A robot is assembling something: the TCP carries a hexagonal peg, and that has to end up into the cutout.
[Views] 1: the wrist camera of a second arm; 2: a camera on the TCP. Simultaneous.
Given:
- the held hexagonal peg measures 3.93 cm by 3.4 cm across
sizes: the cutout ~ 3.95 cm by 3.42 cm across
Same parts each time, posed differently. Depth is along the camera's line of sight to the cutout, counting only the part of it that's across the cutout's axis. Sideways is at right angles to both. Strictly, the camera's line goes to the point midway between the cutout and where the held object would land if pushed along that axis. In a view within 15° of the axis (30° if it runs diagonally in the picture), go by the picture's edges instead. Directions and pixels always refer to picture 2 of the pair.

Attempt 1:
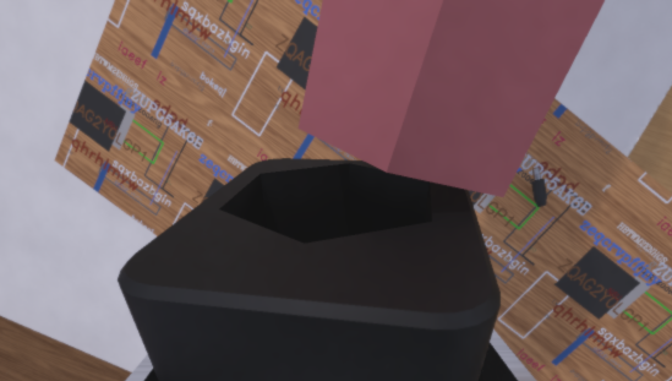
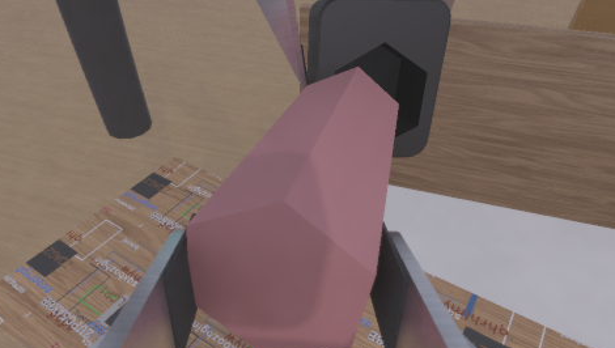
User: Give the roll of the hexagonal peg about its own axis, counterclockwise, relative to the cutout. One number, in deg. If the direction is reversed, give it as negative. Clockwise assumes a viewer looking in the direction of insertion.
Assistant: -7
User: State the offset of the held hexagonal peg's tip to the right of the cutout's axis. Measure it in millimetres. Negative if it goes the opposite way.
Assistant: -12.1
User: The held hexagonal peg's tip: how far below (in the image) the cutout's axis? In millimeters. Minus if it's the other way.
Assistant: 6.7
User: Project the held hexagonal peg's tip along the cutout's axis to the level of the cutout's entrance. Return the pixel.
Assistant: [345, 117]
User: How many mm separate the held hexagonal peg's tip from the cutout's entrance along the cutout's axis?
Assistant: 5.5 mm

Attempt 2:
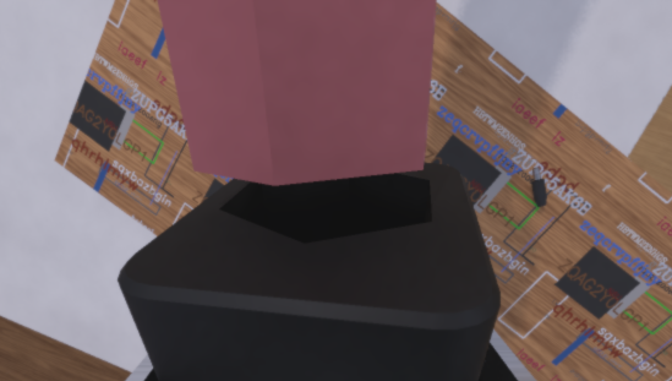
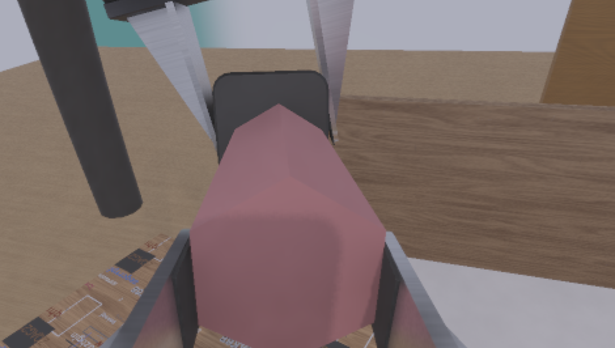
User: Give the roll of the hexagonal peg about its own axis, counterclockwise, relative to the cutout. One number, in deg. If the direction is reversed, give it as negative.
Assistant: -2
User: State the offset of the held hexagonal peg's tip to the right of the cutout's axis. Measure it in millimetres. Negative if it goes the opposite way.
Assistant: 1.7
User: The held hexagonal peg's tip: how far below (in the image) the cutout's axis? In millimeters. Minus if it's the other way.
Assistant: -2.2
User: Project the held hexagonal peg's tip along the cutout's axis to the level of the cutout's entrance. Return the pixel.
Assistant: [279, 152]
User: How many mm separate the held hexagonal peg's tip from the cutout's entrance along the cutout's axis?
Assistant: 6.4 mm

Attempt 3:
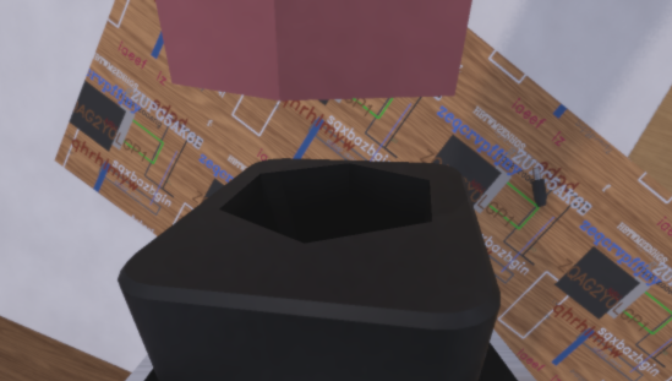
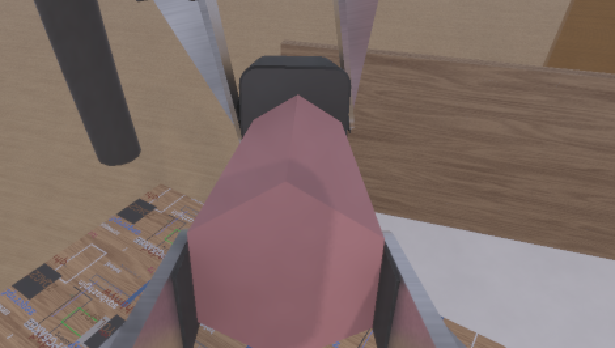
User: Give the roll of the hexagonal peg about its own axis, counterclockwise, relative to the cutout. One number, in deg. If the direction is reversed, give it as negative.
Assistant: 0
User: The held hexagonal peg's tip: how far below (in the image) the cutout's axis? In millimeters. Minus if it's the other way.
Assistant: -5.6
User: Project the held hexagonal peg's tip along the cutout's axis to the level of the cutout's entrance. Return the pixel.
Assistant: [295, 135]
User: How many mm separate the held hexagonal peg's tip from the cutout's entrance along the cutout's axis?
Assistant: 17.8 mm

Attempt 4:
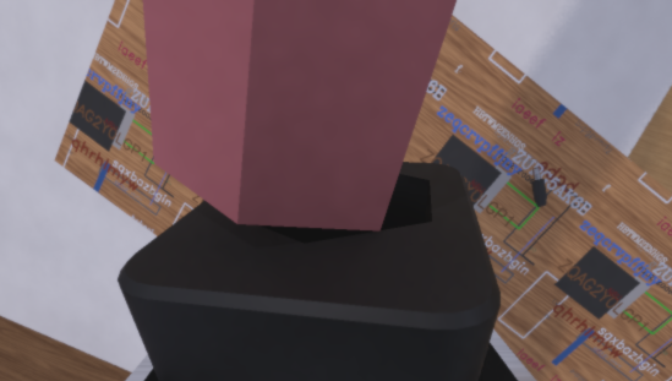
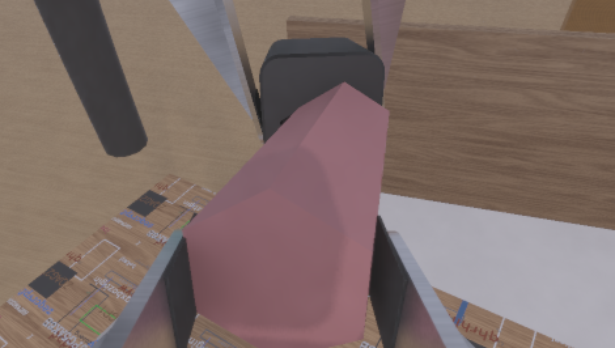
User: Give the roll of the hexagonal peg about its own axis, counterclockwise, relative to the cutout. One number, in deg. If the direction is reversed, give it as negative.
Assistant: -1
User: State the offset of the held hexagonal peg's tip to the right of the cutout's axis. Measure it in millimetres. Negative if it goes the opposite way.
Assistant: 7.8
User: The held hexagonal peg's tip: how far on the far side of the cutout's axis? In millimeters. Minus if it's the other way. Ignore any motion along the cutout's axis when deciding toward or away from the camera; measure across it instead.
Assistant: -2.6
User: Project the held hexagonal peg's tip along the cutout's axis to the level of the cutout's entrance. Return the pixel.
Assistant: [340, 132]
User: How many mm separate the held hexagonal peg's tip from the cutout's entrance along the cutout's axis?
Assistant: 4.3 mm

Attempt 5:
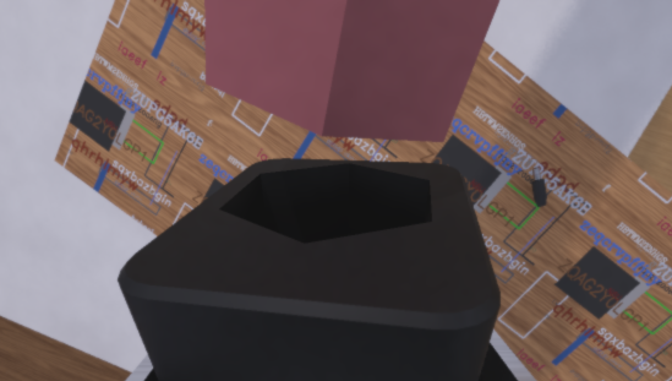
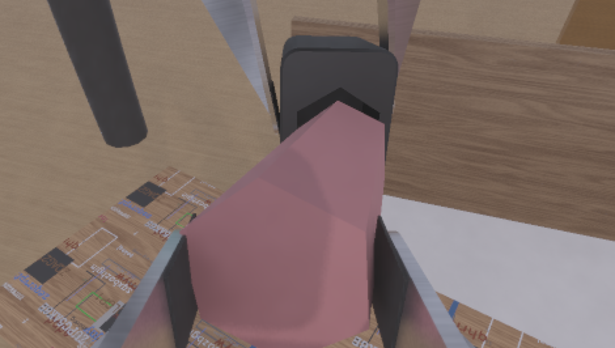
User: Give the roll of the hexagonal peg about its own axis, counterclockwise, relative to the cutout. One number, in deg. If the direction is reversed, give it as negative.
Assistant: 8
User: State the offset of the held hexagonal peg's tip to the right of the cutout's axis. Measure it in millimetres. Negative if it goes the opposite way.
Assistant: -0.8
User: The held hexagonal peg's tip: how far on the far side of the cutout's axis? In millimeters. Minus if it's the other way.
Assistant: 2.1
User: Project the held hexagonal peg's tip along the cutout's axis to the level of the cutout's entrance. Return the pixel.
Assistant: [336, 141]
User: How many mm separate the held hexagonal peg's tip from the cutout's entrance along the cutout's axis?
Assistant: 15.0 mm

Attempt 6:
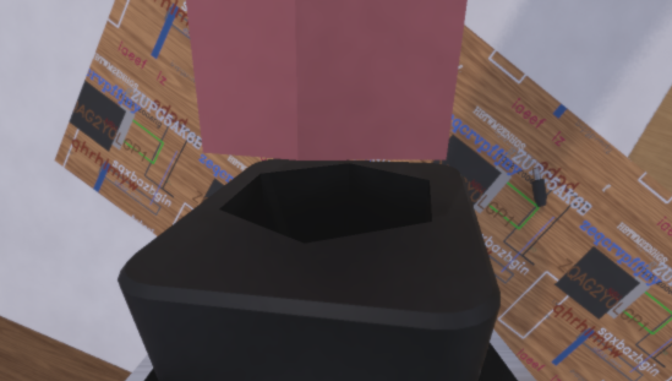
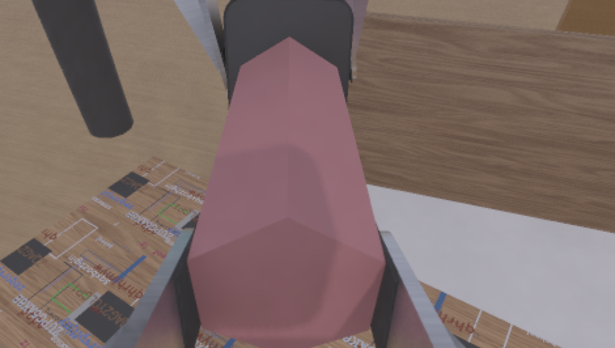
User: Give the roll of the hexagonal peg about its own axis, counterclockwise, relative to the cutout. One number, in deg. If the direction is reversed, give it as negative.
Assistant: 0
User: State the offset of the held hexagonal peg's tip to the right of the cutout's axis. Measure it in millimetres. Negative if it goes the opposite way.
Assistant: -0.5
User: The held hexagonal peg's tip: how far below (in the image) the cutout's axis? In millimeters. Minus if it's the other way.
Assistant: -2.6
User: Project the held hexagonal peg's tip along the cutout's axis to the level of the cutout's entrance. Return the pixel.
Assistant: [288, 90]
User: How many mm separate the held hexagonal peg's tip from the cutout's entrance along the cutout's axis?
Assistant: 7.6 mm
